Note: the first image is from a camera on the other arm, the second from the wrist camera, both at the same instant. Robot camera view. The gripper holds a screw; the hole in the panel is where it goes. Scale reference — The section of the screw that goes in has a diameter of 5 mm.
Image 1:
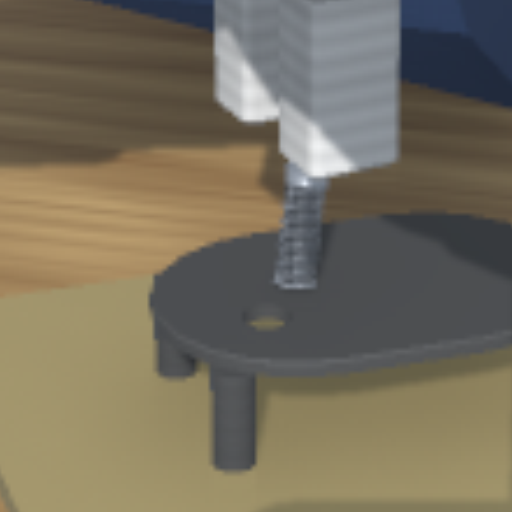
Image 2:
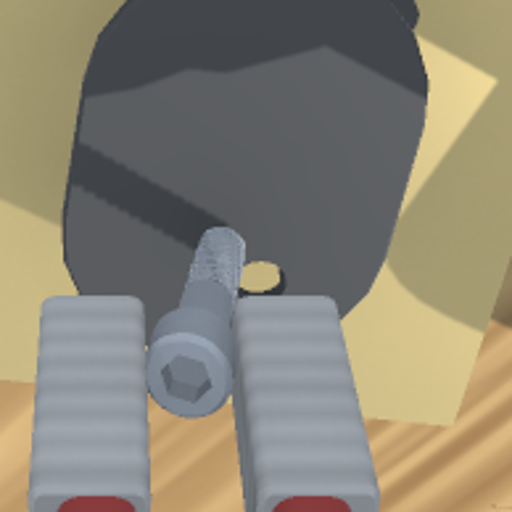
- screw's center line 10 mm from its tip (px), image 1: (304, 197)
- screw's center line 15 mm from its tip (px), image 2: (202, 321)
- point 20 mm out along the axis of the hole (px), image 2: (284, 438)
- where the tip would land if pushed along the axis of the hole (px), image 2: (222, 242)
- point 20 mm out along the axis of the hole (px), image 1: (265, 151)

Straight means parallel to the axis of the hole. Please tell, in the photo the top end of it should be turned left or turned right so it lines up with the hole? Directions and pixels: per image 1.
left

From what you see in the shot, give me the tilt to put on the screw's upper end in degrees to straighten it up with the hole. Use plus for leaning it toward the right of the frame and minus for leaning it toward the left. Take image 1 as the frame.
-7.3°
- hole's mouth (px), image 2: (259, 283)

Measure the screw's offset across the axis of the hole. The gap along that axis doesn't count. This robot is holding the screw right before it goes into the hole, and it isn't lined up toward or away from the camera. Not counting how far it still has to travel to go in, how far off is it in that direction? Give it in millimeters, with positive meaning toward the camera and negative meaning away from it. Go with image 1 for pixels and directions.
-6.1 mm

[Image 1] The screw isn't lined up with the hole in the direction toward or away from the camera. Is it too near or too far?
Too far
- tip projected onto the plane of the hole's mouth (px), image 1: (293, 291)
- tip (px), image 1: (293, 284)
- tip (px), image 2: (222, 248)
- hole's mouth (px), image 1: (266, 316)

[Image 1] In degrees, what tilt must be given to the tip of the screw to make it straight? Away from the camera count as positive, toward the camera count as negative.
+17.5°

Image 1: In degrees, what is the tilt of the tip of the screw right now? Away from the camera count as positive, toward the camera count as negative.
-17.5°
